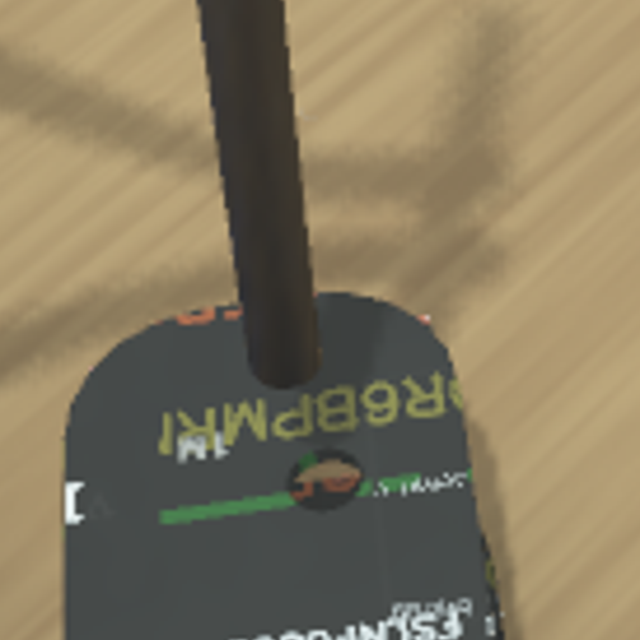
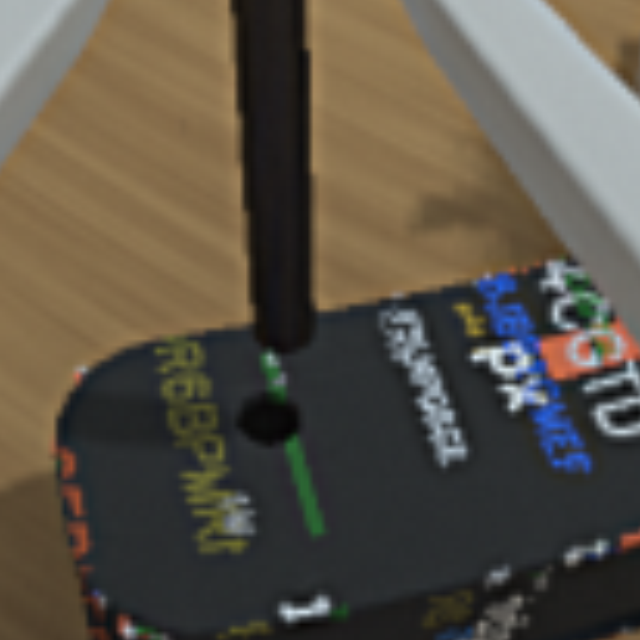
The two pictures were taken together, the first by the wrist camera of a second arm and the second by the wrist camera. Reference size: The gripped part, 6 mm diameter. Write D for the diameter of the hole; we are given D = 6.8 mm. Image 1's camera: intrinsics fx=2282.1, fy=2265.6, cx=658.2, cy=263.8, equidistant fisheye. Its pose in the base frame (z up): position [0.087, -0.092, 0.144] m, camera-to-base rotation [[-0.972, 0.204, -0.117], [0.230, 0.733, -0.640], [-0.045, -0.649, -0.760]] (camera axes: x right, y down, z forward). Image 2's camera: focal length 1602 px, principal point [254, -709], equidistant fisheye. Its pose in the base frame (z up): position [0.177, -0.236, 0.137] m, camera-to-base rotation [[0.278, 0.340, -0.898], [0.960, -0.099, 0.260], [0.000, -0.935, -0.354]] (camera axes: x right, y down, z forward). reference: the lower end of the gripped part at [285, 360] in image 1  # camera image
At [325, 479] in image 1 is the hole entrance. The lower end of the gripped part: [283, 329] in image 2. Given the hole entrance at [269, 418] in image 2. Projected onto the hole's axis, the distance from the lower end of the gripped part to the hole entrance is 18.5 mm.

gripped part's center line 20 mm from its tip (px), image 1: [263, 188]
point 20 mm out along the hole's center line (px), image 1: [285, 337]
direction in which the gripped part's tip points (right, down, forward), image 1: [-0.04, 0.67, 0.74]
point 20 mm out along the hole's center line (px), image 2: [270, 321]
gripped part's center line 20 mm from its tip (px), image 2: [277, 197]
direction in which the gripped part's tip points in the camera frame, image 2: [0.04, 0.96, 0.28]
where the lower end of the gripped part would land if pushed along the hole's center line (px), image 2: [281, 419]
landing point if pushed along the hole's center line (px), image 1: [322, 491]
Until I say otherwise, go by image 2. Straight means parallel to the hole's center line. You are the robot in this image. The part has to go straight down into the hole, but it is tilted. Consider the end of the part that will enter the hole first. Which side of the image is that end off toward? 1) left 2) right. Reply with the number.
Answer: 2
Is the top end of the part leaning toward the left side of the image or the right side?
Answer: Left side
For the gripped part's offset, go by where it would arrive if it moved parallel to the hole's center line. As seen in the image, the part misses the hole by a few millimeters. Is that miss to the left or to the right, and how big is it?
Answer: To the right, 1.2 mm
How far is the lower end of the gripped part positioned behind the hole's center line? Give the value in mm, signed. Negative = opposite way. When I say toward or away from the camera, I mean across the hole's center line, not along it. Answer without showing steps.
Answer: -0.1
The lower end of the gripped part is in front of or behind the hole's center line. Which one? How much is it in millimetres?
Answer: 0.1 mm in front
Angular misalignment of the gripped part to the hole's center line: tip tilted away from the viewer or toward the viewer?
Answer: toward
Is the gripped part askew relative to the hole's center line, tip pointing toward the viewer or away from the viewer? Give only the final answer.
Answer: toward
